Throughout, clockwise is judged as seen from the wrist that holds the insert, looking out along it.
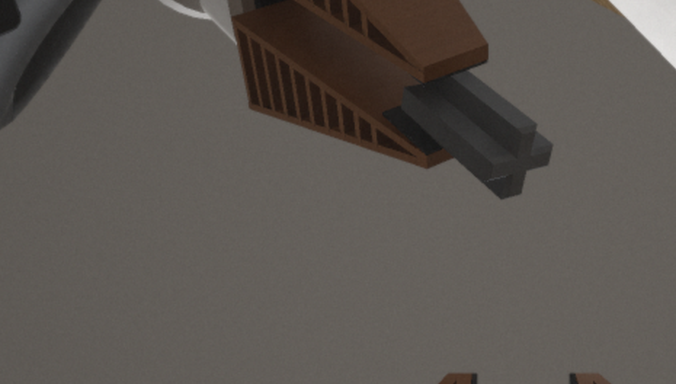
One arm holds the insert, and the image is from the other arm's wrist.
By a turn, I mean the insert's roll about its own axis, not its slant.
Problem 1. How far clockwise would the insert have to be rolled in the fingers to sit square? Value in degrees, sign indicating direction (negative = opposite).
11
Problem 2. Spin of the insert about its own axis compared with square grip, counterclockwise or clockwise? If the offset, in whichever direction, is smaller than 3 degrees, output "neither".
counterclockwise
